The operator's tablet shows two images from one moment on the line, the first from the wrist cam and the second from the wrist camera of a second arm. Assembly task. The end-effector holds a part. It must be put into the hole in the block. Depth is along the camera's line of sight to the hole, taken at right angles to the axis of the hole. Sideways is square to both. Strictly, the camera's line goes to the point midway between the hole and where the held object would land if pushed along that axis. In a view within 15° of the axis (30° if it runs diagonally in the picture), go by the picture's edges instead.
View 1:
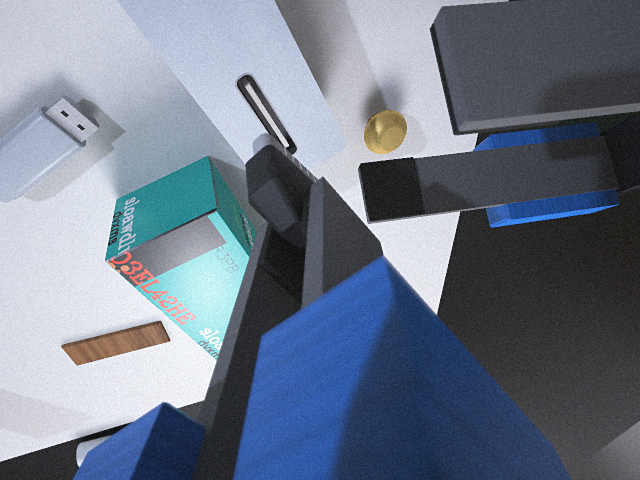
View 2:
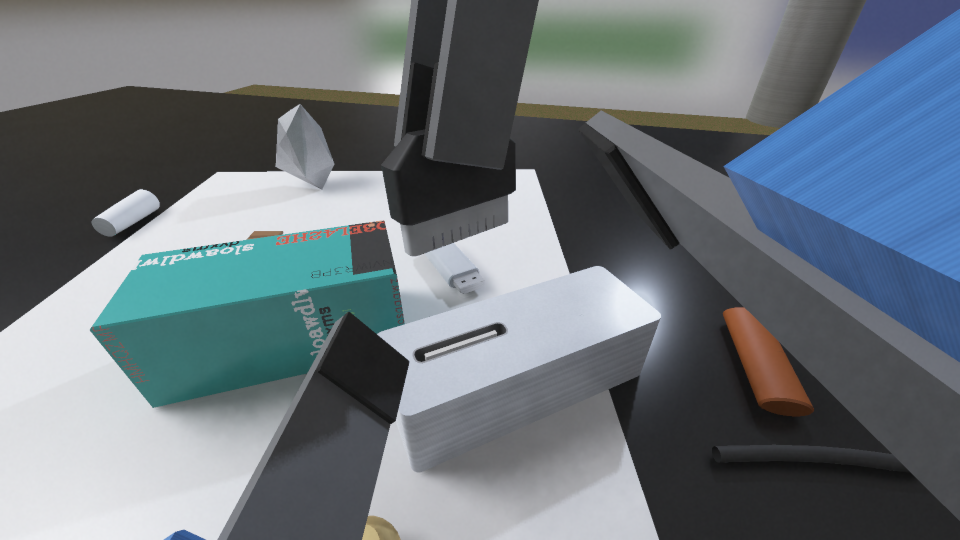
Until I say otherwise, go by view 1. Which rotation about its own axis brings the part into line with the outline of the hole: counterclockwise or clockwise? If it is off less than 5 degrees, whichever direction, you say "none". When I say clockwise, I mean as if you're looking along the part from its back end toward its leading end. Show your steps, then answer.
Across its leading end, its midline runs from (293, 183) to (309, 170)
Matched to the hole, that would run from (292, 182) to (310, 172)
So it's rolled about 12° counterclockwise
Answer: Clockwise

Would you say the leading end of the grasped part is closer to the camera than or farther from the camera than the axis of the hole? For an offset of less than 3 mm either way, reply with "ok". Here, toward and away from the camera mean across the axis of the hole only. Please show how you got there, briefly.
View 1: leading end at (301, 177), hole at (269, 119)
View 2: leading end at (459, 235), hole at (461, 341)
Let g be the gap along the axis, d the offset away from view 1's camera, and s the offset to the right in view 1
s ≈ 0.8 mm
In view 1 it looks 16.4 mm out along the axis: 0.41 g + 0.91 d - 0.01 s = 16.4
In view 2 it looks 28.3 mm out along the axis: 0.69 g - 0.18 d - 0.7 s = 28.3
Solving: g = 41.6 mm, d = -0.7 mm
Answer: ok

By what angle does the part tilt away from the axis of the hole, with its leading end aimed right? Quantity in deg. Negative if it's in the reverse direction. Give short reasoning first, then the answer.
Leading end at (301, 177)
10 mm back along its center line: (307, 200)
If it were straight, that would be at (311, 197)
The difference has a component of 4.7 px left
At about 4.14 px/mm, that's 4.7 / 4.14 = 1.1 mm
Its back end leans asin(1.1 / 10) = 6° that way, so its leading end points right
Answer: 6
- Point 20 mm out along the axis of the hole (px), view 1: (281, 144)
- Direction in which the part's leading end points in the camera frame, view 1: [-0.19, -0.67, 0.72]
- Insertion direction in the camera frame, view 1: [-0.29, -0.62, 0.73]
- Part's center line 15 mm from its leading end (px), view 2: (455, 181)
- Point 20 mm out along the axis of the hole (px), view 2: (459, 295)
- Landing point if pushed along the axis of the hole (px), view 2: (463, 342)
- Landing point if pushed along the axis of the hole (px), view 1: (270, 116)

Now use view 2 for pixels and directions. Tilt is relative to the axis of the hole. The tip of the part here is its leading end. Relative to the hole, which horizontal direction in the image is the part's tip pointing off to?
Right
